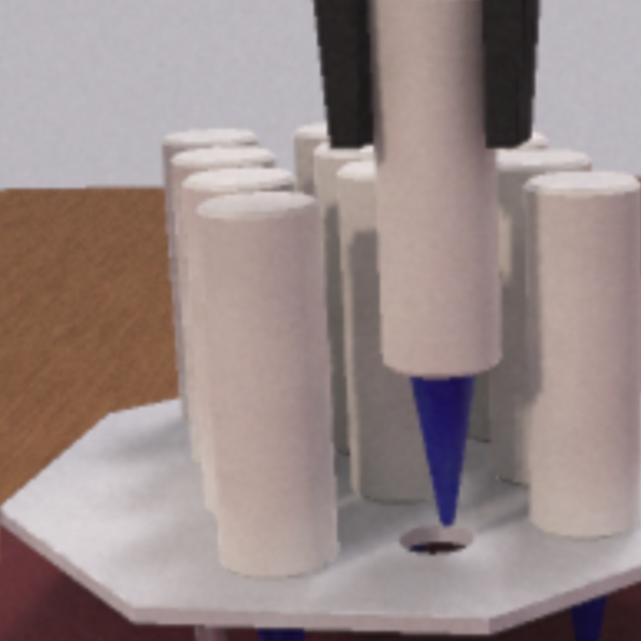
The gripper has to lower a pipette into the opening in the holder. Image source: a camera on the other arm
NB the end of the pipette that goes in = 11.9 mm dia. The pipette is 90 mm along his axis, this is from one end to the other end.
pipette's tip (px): (447, 524)
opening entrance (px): (436, 539)
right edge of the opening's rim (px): (474, 538)
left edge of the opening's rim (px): (398, 541)
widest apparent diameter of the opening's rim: 75 px
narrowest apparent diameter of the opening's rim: 28 px
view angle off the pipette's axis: 69 degrees
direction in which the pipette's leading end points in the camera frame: [0.02, 0.97, 0.24]
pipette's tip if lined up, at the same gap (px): (435, 519)
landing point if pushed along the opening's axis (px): (448, 544)

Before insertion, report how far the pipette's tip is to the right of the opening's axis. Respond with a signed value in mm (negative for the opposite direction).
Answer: 2.0
